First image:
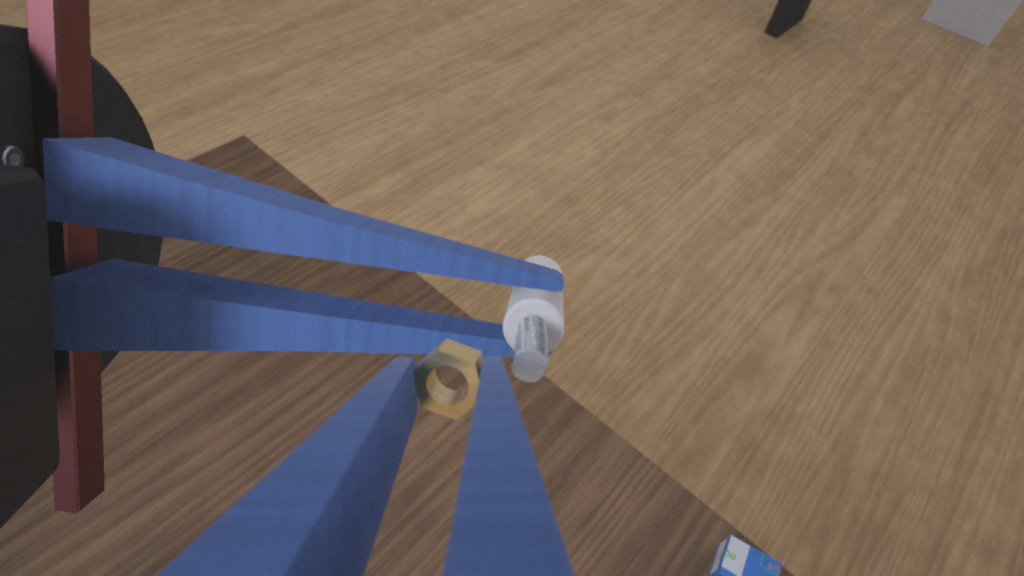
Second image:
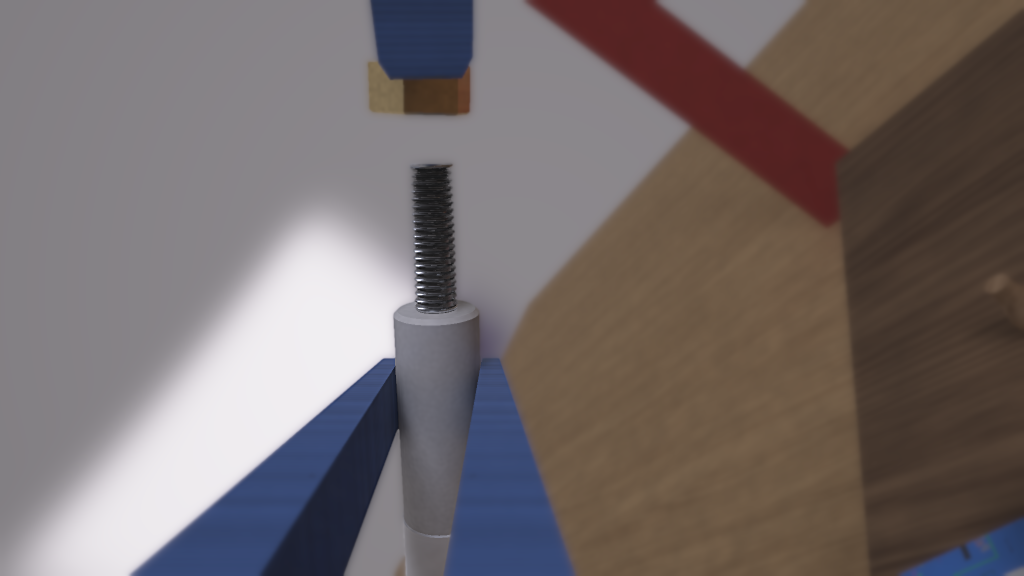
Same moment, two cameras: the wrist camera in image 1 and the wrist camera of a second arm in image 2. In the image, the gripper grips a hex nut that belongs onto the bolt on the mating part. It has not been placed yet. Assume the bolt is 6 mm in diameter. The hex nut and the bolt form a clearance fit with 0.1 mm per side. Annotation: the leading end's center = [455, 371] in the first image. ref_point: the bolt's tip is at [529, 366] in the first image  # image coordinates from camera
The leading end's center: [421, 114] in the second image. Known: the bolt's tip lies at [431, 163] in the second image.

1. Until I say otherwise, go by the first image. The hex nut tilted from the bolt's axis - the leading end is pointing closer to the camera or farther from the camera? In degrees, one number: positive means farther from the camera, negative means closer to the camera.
-3

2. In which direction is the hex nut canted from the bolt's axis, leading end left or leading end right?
right

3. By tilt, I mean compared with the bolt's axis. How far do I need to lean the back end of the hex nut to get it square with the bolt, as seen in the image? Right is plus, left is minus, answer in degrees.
3°

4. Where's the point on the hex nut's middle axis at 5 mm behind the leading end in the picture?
[447, 385]

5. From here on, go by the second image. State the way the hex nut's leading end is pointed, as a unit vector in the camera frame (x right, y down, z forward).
[-0.03, 0.95, 0.30]

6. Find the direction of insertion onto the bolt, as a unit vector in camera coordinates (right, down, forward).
[0.00, 0.97, 0.24]

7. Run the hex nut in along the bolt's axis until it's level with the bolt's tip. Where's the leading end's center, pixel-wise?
[423, 167]

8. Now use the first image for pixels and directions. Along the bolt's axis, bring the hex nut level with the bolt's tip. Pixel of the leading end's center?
[461, 358]
